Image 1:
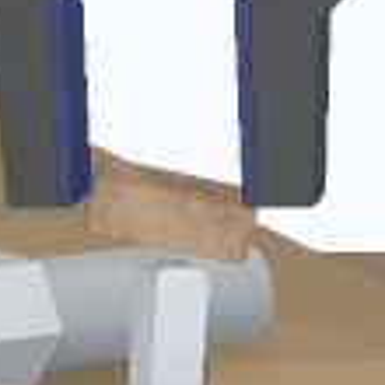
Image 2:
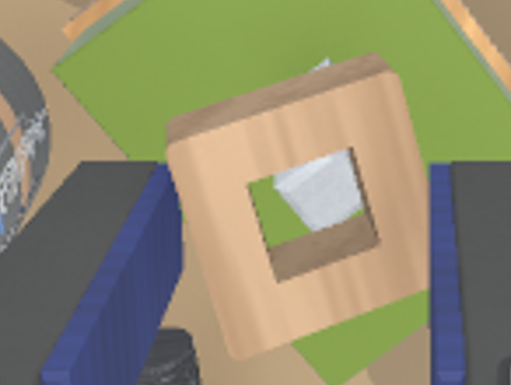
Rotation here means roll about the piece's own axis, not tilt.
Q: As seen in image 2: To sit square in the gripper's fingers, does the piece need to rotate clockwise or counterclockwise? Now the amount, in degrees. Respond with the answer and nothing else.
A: 15 degrees clockwise
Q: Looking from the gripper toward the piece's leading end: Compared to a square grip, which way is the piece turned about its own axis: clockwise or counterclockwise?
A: counterclockwise
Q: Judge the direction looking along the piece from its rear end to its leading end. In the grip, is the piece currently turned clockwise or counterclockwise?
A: counterclockwise
